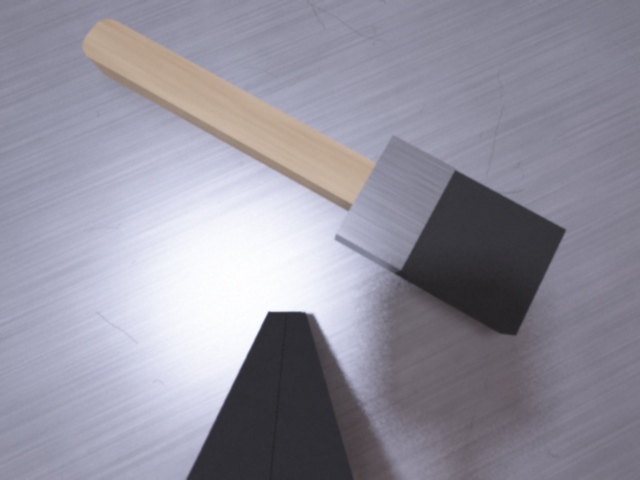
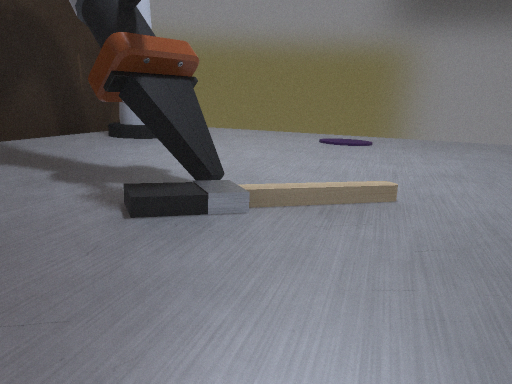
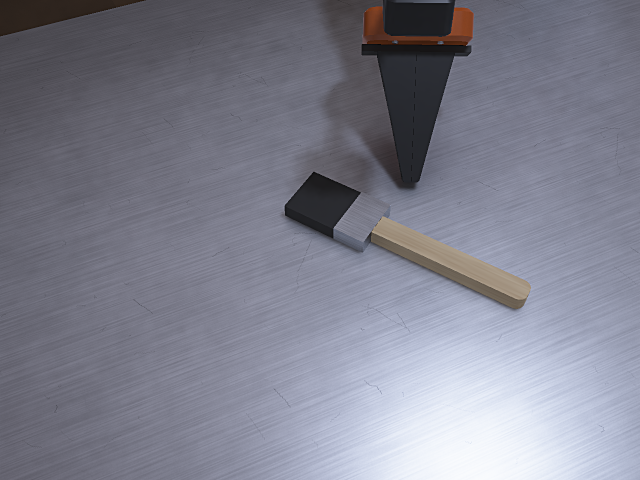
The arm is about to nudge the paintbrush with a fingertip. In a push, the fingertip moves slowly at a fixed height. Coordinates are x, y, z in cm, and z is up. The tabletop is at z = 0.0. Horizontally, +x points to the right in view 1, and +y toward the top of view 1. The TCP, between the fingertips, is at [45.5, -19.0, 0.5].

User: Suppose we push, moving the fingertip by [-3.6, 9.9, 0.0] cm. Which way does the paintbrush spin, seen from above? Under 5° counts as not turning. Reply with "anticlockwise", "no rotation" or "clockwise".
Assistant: clockwise

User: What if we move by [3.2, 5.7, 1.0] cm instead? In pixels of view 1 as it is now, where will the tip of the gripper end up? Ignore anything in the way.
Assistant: [377, 160]

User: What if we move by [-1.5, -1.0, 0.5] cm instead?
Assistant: [242, 354]

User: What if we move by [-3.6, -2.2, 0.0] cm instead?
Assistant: [182, 387]
